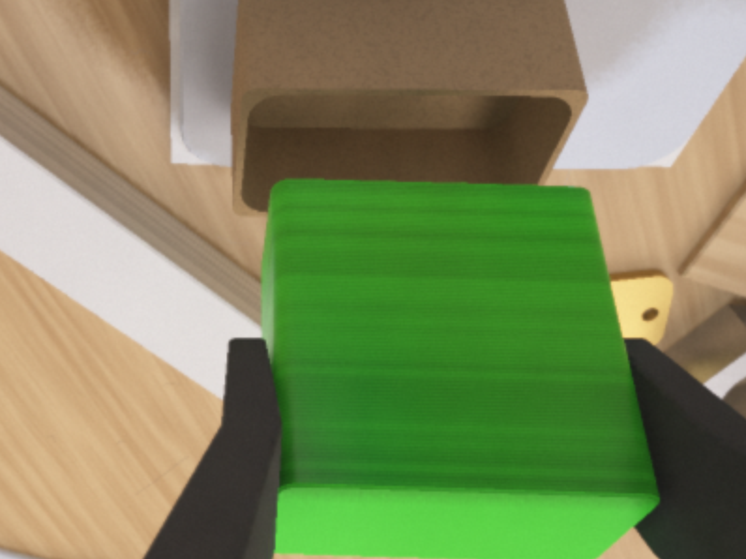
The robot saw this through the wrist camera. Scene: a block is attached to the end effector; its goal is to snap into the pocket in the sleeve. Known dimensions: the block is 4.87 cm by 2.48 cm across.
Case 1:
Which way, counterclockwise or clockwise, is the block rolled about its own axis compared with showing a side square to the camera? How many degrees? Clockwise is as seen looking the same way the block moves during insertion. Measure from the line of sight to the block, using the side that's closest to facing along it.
clockwise, 16°

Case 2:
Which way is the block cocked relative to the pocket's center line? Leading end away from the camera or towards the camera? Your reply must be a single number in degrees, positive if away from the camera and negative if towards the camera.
2

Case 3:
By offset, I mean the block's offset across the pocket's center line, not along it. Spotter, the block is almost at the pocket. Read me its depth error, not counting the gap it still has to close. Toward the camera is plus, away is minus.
+5 mm

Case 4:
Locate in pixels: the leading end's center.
(415, 233)

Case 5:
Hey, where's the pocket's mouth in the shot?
(396, 159)

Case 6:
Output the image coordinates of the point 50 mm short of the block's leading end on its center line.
(447, 521)

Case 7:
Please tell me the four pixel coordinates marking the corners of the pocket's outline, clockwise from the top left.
(249, 94), (582, 96), (522, 214), (239, 212)

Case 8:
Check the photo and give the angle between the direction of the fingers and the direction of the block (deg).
33°

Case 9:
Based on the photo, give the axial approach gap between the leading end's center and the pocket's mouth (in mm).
20 mm

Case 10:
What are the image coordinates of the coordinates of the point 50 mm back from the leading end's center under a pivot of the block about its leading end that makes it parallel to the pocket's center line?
(453, 526)

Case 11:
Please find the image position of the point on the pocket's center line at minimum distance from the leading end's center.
(408, 253)

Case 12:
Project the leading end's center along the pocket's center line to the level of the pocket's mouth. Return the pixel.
(403, 137)
